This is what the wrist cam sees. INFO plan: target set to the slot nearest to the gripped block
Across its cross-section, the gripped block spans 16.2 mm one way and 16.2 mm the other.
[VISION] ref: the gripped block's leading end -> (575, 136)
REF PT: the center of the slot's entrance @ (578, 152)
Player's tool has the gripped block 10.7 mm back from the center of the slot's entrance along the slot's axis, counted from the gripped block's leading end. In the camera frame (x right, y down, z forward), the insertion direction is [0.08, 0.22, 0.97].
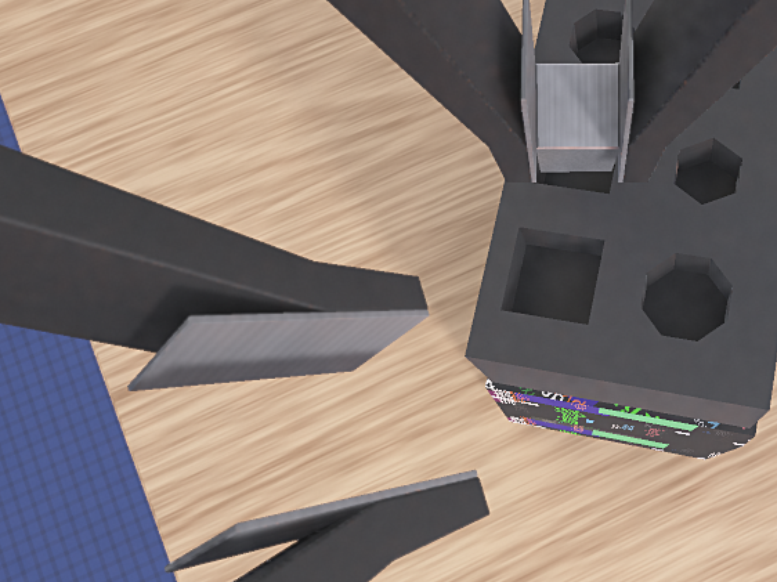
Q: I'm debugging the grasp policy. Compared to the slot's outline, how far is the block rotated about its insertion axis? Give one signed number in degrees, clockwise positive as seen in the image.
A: -11°

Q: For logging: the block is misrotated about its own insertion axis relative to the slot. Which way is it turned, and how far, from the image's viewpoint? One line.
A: counterclockwise 11 degrees

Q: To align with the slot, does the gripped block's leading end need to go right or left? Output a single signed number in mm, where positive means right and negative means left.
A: 0

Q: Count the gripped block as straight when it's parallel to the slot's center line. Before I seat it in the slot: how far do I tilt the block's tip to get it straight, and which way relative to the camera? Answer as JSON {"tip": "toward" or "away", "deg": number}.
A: {"tip": "toward", "deg": 17}

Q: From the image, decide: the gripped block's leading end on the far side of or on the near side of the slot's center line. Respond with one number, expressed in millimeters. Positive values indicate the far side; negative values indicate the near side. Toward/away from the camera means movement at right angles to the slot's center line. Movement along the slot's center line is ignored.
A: -1

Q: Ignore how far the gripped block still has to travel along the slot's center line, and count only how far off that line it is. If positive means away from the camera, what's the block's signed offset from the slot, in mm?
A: -1 mm

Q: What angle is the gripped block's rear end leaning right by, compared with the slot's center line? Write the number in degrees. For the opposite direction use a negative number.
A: 3

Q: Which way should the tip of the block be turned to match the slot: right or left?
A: Right
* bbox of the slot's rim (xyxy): [533, 112, 623, 193]
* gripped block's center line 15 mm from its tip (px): (576, 122)
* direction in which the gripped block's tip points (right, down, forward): [-0.02, -0.06, 1.00]
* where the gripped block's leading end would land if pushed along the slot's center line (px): (579, 157)
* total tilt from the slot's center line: 18 deg
